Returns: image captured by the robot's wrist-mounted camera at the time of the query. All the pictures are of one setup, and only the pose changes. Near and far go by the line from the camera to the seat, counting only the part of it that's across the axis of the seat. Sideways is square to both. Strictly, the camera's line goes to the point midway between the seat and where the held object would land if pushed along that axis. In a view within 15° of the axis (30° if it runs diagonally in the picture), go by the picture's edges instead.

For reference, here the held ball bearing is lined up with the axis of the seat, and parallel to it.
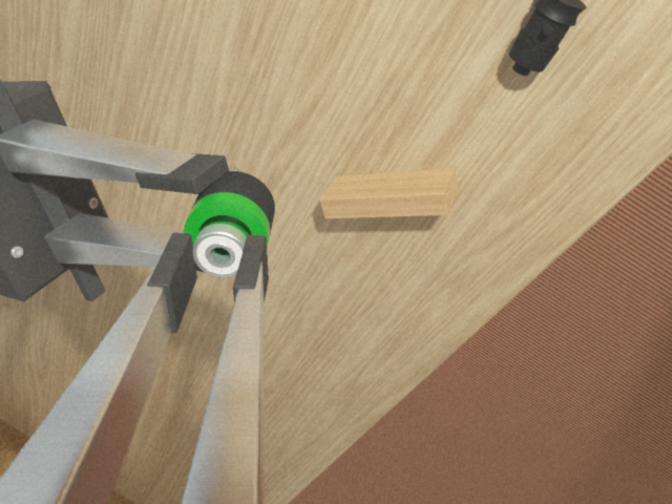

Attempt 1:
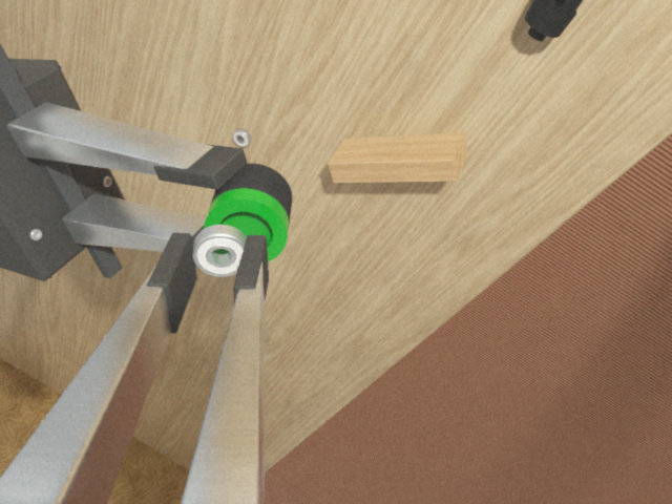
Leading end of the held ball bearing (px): [221, 246]
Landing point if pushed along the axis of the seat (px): [226, 230]
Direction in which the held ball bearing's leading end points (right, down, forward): [-0.12, -0.63, 0.77]

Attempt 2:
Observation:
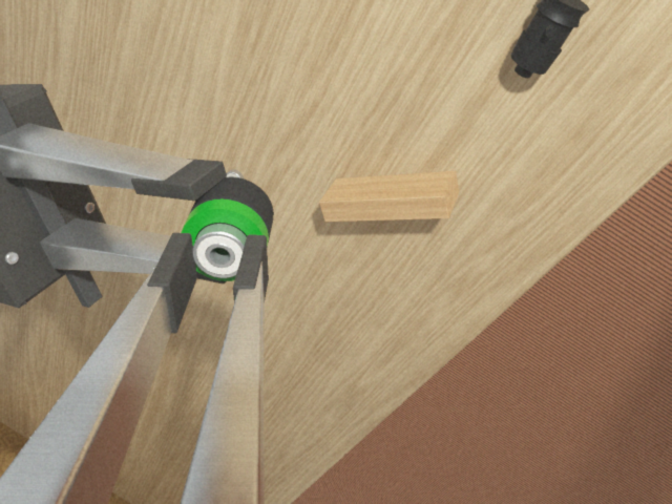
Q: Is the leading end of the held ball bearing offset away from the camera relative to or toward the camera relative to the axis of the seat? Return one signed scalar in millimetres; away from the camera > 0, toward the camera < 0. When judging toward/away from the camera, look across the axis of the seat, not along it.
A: 0.0
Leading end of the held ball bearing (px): [223, 247]
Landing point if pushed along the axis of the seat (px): [223, 246]
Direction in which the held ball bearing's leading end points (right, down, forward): [0.01, -0.55, 0.83]

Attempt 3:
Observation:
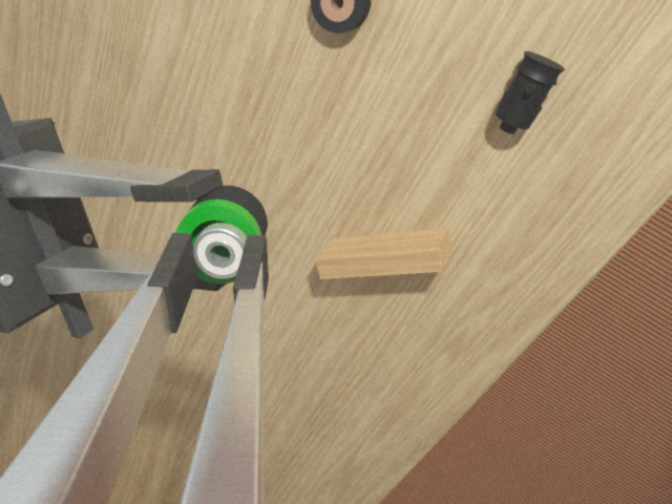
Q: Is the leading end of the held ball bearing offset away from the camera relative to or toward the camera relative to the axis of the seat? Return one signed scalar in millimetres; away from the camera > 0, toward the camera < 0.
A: -1.8
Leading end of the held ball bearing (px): [223, 247]
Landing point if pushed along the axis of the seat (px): [225, 244]
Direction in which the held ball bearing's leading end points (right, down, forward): [0.05, -0.42, 0.91]

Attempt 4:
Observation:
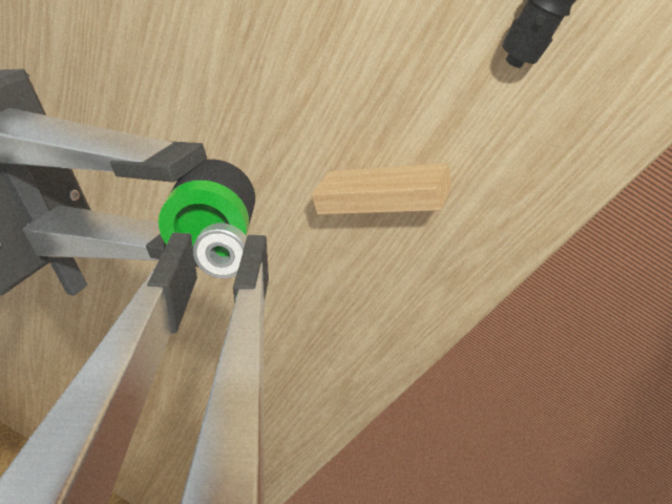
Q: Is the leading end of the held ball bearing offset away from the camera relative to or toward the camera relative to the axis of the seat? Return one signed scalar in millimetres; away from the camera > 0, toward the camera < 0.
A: 3.3
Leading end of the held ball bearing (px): [223, 247]
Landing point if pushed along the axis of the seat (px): [224, 245]
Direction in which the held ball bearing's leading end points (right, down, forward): [0.05, -0.45, 0.89]

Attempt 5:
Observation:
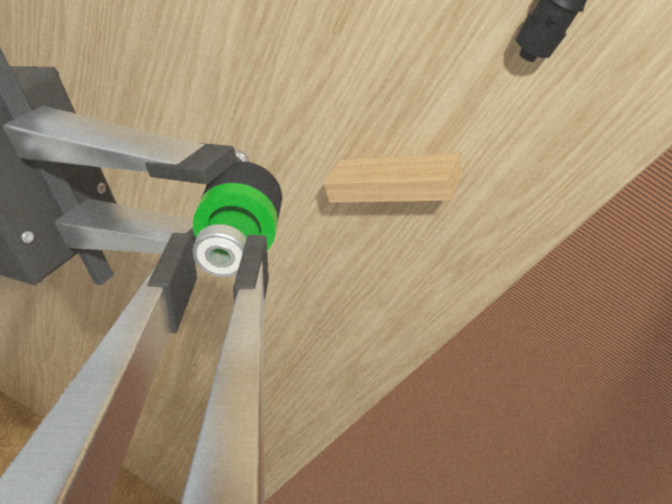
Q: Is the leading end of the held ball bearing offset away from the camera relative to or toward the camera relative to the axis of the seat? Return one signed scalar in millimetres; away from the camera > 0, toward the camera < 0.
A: 1.0
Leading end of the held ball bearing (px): [223, 246]
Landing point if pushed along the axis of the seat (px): [228, 229]
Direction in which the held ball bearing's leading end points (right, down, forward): [0.03, -0.62, 0.79]

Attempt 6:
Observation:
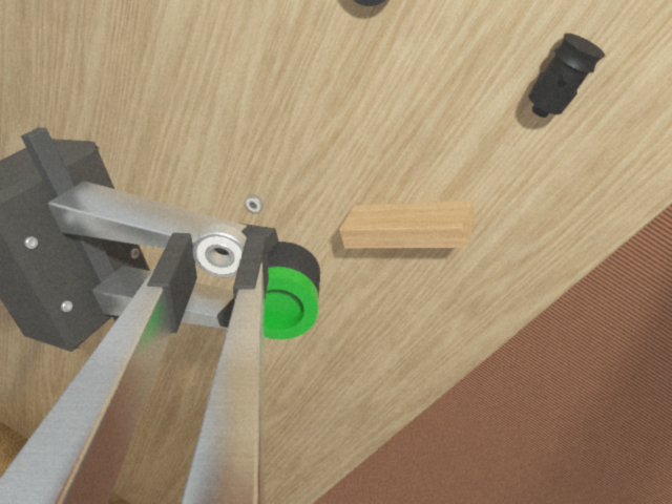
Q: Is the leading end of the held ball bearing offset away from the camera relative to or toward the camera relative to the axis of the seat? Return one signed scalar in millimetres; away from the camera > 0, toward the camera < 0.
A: -21.1
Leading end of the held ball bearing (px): [223, 246]
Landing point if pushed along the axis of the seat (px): [223, 245]
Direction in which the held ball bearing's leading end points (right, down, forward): [0.05, -0.58, 0.81]

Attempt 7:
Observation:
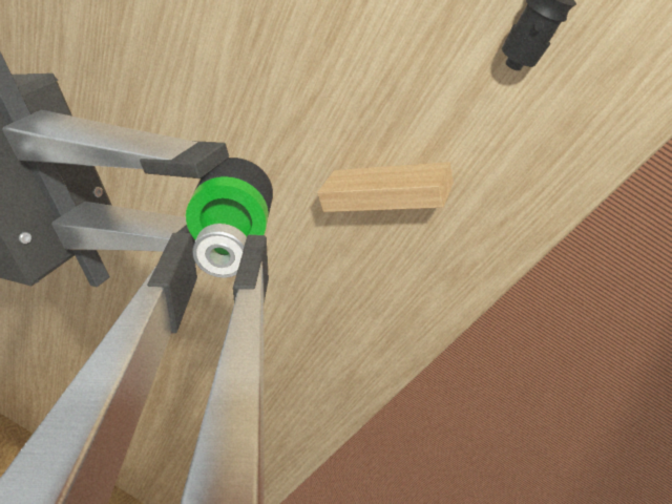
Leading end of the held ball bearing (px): [223, 246]
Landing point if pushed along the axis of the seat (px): [231, 221]
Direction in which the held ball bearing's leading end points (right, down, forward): [0.02, -0.56, 0.83]
